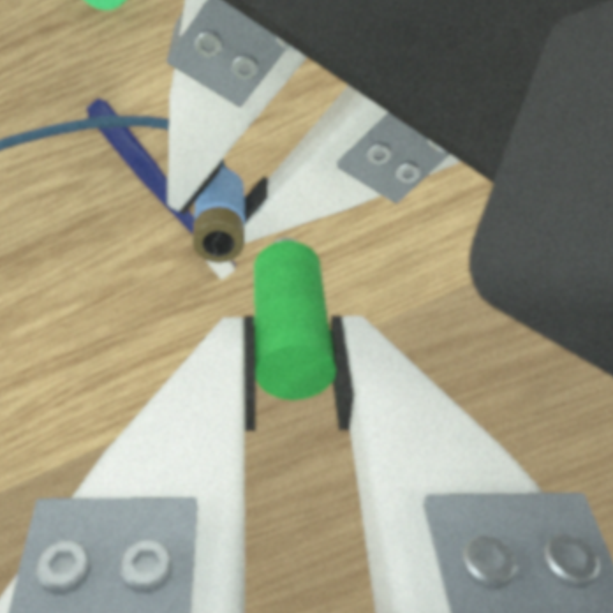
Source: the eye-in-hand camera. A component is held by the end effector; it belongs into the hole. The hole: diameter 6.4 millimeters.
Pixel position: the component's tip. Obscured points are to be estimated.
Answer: (285, 249)
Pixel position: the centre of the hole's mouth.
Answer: (218, 243)
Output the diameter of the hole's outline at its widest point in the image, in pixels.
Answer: 30 px
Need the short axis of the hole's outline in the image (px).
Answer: 24 px
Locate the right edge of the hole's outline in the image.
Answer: (233, 243)
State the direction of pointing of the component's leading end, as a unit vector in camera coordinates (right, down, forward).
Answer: [-0.01, -0.63, 0.78]
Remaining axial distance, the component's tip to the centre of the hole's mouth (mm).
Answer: 25.9 mm
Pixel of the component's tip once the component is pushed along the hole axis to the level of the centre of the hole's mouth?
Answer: (279, 172)
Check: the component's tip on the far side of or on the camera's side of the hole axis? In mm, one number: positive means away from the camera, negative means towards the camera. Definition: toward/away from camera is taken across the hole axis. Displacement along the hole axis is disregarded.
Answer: -17.6
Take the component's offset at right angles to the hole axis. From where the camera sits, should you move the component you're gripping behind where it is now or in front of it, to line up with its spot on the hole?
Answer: Behind
